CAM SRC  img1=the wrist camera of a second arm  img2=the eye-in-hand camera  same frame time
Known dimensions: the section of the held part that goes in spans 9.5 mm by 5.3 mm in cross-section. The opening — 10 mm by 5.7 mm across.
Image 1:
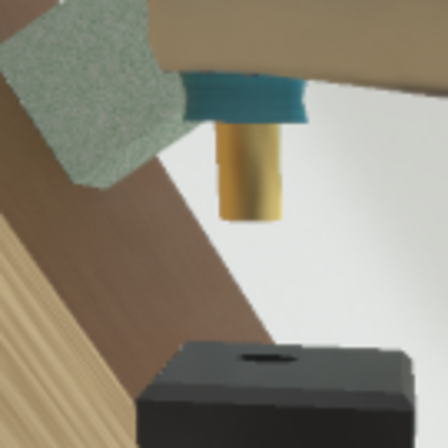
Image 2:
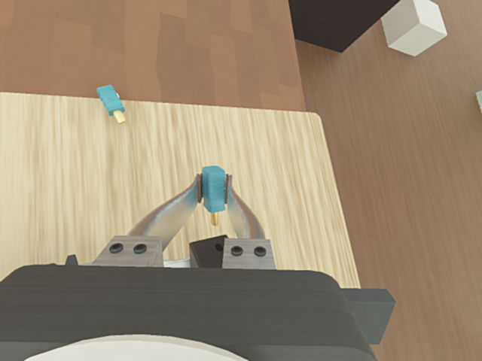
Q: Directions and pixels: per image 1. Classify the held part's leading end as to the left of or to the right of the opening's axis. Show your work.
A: Tip at x=251, y=220, opening at x=267, y=358
Gap along the axis ≈ 21.8 mm
Pushed straight in, it lands at x=252, y=362
Its miss has a component of 15.2 px to the left
Scale that way ≈ 6.29 px/mm
Offset = 15.2 / 6.29 = 2.4 mm
Final answer: left
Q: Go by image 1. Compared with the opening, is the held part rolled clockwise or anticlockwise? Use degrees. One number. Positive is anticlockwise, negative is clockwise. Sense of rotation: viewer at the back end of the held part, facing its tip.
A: 3
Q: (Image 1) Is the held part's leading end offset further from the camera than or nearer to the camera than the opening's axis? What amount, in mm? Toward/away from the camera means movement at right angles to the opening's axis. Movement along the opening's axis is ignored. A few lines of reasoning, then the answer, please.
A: Image 1: tip at x=251, y=220, opening at x=267, y=358
Image 2: tip at x=214, y=223, opening at x=219, y=247
Let g be the gap along the axis, d the offset away from image 1's camera, and s the offset to the right in image 1
s ≈ -2.4 mm
In image 1 it looks 20.6 mm out along the axis: 0.97 g + 0.23 d = 20.6
In image 2 it looks -3.6 mm across the axis (right is positive): 0.89 d + 0.45 s = -3.6
Solving: g = 21.9 mm, d = -2.8 mm
Final answer: 2.8 mm nearer
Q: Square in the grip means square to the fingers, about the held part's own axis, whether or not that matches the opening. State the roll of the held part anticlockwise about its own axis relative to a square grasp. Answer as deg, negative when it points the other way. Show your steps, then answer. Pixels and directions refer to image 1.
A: Across its tip, its midline runs from x=221, y=220 to x=280, y=220
Square in the fingers, that would run from x=226, y=218 to x=276, y=221
So it's rolled about 27° anticlockwise
Final answer: 27
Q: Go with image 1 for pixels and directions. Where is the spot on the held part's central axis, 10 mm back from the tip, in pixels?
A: x=248, y=150
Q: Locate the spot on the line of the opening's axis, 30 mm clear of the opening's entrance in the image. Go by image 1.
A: x=266, y=162
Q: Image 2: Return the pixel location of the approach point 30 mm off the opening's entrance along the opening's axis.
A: x=219, y=214
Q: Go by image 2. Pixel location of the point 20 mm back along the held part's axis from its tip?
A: x=213, y=199
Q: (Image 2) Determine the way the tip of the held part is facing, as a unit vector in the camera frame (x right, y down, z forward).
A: [-0.02, 0.94, 0.35]
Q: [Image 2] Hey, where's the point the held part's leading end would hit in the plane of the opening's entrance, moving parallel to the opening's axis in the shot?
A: x=214, y=246
